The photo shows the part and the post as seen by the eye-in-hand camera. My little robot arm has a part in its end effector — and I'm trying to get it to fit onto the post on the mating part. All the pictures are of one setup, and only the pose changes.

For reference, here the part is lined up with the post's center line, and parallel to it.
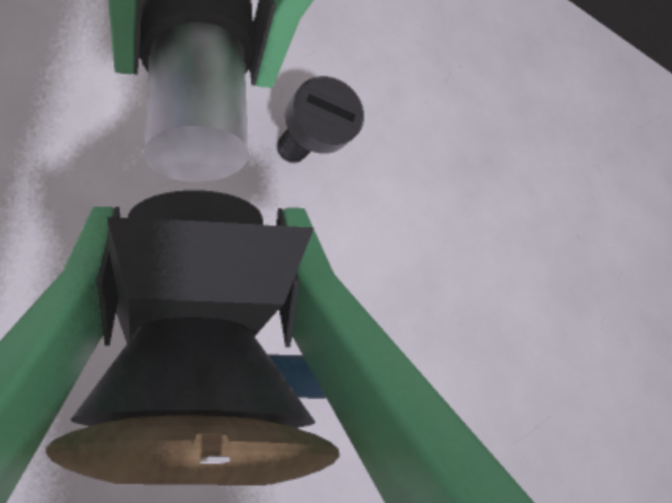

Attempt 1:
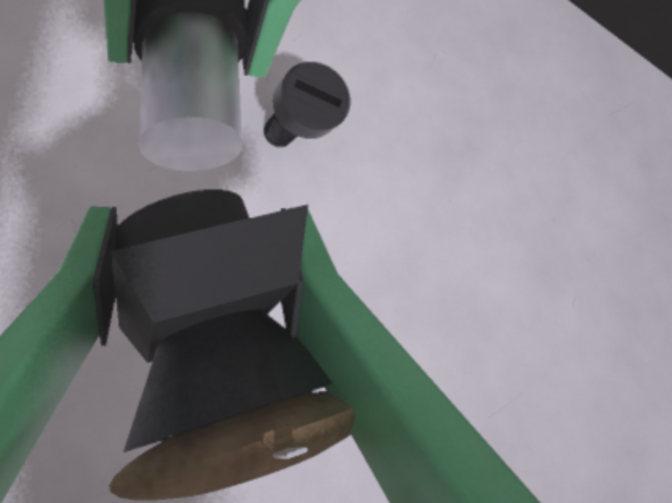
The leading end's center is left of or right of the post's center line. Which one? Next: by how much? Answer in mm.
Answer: left, 2.7 mm
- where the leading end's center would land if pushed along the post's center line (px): [179, 143]

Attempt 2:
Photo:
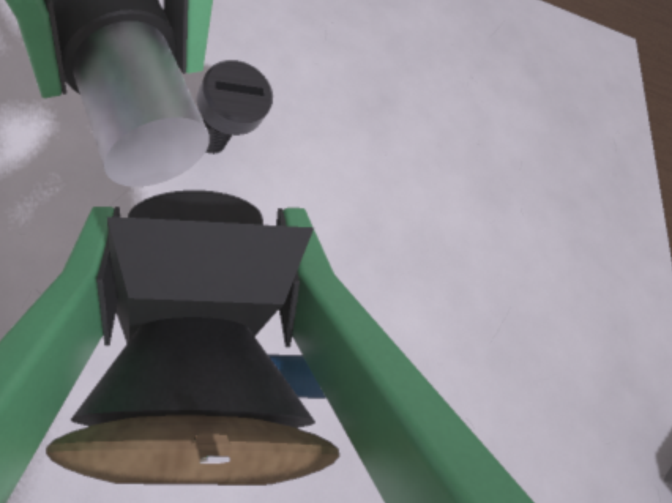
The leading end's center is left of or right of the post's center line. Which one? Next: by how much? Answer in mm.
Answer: right, 2.3 mm
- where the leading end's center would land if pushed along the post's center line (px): [171, 162]

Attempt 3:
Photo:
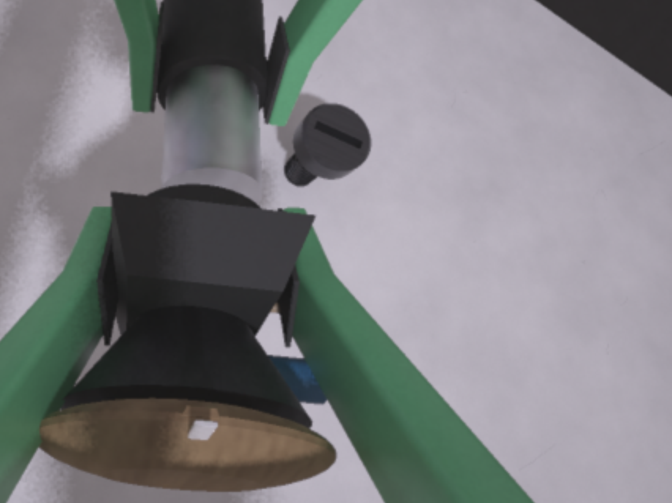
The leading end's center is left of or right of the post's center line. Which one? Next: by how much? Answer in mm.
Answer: left, 2.7 mm
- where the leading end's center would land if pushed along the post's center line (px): [200, 180]

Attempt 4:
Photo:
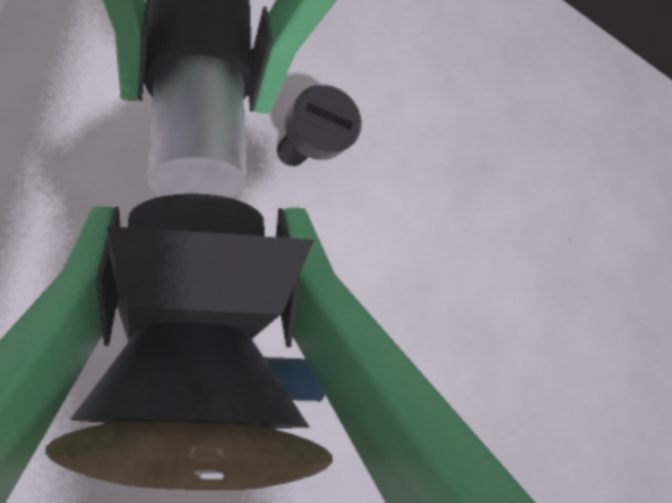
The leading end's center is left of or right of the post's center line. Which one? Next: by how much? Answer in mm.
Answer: right, 0.1 mm
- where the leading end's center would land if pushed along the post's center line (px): [197, 159]

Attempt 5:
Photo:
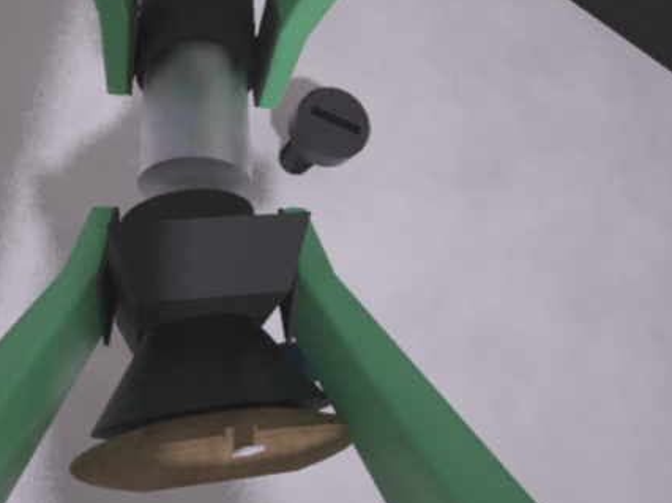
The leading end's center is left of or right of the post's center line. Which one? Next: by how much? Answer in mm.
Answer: left, 1.5 mm
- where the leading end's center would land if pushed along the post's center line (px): [187, 197]

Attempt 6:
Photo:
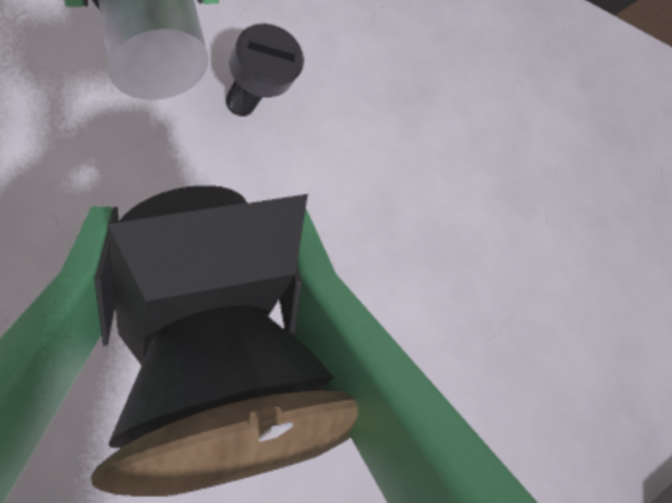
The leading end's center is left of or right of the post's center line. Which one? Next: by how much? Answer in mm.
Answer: left, 1.4 mm
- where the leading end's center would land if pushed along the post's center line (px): [156, 84]
